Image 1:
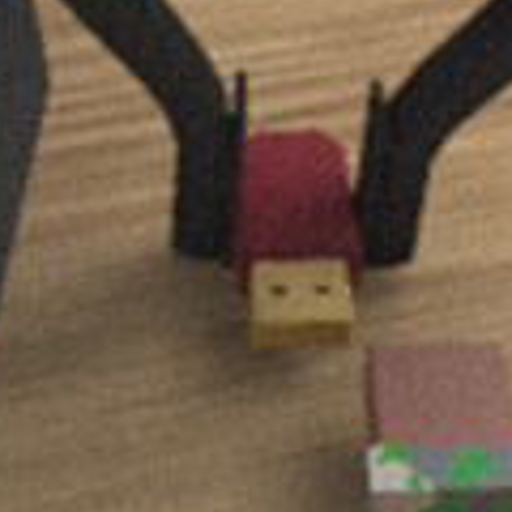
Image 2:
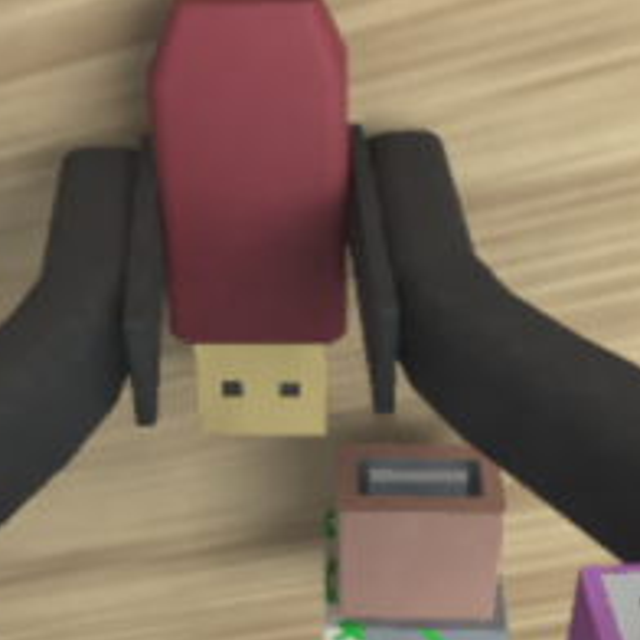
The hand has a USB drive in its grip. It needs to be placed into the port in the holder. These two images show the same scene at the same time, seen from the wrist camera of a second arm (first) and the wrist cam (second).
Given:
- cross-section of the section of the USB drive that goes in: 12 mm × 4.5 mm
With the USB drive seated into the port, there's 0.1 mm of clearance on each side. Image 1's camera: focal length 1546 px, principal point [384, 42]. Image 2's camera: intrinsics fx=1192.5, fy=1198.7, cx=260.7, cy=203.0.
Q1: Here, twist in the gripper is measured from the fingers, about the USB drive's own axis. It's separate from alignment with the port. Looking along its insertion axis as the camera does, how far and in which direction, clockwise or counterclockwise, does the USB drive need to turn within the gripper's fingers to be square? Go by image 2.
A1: It needs to turn 5° counterclockwise in the fingers.

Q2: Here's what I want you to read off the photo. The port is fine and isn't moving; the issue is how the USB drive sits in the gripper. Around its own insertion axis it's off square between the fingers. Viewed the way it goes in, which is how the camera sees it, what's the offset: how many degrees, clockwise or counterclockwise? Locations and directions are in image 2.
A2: 5 degrees clockwise

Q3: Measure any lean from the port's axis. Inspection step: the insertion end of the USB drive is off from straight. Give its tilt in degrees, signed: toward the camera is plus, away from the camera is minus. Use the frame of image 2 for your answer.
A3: 5°

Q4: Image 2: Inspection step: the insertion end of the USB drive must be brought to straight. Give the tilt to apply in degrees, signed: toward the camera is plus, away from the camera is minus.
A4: -5°

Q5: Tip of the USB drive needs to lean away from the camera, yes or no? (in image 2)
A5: Yes

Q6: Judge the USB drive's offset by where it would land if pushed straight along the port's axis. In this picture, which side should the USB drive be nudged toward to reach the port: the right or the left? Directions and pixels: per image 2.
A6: It should be nudged toward the right.

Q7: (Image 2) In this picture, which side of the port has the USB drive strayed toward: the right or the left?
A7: It has strayed toward the left.
